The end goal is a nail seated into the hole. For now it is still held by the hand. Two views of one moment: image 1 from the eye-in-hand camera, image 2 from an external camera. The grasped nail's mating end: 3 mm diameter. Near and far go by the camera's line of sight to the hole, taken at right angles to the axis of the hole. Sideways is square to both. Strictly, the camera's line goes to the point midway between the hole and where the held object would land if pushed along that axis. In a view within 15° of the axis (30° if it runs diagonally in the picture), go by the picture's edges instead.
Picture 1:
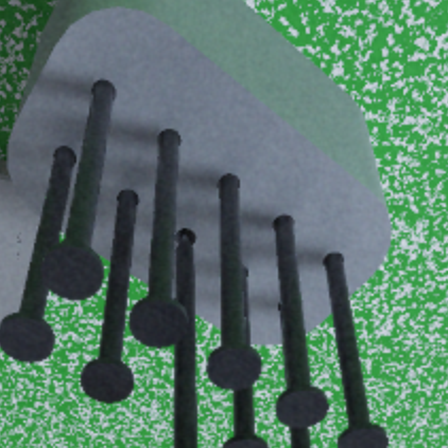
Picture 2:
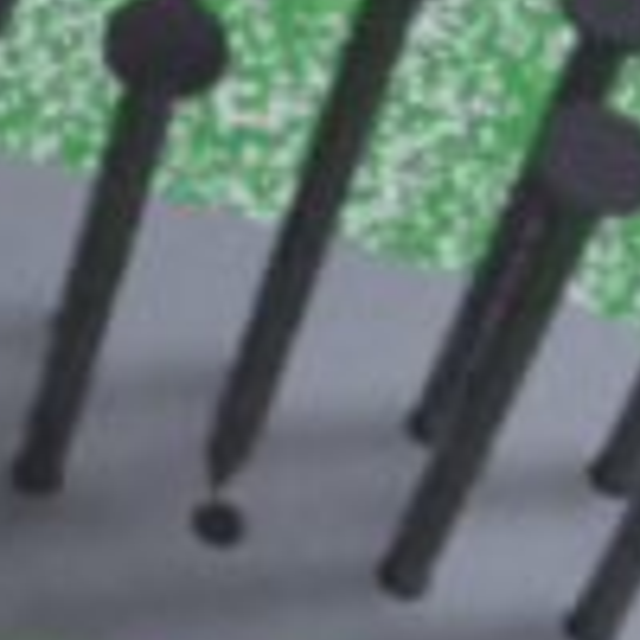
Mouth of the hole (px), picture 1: (185, 238)
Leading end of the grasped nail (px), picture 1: (184, 236)
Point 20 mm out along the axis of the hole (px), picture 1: (183, 319)
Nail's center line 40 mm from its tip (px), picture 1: (185, 414)
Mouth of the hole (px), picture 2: (218, 524)
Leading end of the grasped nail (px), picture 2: (212, 491)
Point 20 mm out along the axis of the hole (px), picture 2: (293, 328)
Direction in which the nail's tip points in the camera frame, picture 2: [-0.07, 0.62, 0.78]
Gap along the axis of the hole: 1.6 mm
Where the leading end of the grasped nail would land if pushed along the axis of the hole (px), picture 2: (207, 506)
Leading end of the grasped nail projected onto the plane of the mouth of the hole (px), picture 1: (185, 230)

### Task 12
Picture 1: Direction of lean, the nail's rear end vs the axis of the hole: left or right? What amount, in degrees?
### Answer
Right, 1 degree

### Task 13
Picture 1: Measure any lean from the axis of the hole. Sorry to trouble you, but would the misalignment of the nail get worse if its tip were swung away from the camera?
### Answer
Yes

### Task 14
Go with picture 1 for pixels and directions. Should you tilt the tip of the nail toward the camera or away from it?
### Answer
toward

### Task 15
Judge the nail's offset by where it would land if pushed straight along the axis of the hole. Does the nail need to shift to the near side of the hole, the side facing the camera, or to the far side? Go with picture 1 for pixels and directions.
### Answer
far

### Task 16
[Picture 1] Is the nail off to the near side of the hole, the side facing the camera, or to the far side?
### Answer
near

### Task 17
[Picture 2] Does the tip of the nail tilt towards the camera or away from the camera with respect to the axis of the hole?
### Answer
Towards

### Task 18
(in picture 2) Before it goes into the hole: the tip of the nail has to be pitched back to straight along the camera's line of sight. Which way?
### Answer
Away from the lens
